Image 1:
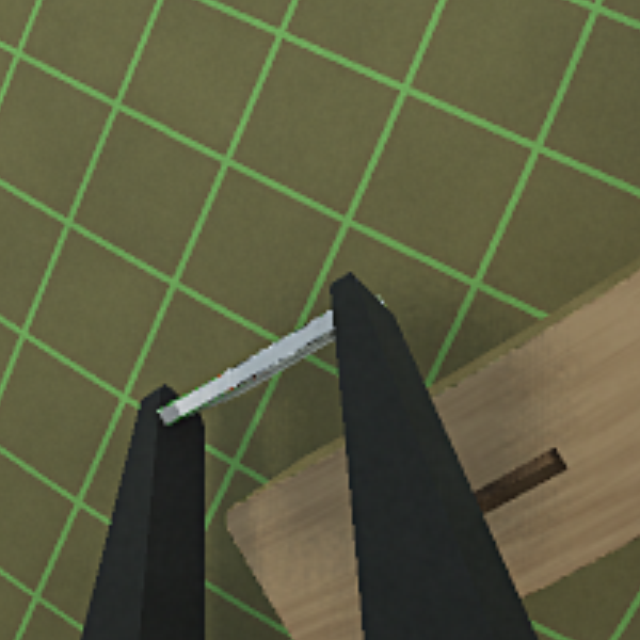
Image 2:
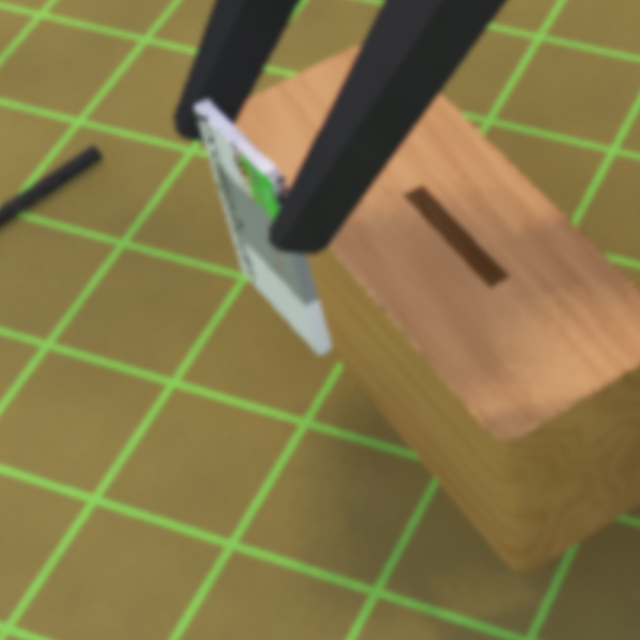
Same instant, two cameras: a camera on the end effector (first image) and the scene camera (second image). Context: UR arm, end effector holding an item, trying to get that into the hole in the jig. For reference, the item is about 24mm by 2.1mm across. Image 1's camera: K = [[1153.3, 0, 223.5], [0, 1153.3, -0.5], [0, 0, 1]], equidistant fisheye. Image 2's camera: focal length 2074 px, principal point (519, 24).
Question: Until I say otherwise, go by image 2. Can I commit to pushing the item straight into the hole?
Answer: No. Tilt the item's back end 3 deg to the right and 7 deg nearer to the camera, pivoting on its leading end. Move the item 27.2 mm to the right and 19.2 mm further from the camera. Then slide it straight in.

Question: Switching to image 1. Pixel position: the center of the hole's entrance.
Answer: (485, 499)

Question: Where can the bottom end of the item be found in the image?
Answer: (310, 345)

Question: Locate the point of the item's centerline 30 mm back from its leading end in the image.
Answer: (251, 368)

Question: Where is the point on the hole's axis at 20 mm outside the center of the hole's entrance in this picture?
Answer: (455, 543)

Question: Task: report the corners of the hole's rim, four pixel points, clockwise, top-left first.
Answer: (405, 527), (555, 446), (568, 468), (417, 549)

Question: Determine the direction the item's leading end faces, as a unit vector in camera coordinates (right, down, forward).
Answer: [0.29, 0.20, 0.94]

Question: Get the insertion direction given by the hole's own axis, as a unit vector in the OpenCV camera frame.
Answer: [0.40, 0.13, 0.91]

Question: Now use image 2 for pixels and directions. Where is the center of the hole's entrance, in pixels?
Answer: (455, 235)

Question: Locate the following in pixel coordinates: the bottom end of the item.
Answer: (286, 310)

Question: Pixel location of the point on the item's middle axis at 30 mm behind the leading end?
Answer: (241, 150)

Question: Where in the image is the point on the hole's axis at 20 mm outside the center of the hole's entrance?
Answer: (442, 144)

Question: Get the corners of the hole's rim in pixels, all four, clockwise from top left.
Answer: (402, 195), (422, 184), (510, 277), (490, 288)

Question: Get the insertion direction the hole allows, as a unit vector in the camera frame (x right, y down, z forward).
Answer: [0.08, 0.76, 0.65]

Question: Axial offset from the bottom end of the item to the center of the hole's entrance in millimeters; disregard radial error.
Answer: 11.0 mm

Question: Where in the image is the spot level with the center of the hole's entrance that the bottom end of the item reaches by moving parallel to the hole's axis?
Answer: (297, 359)

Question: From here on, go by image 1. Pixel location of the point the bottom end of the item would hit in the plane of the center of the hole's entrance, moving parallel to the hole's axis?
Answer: (335, 333)
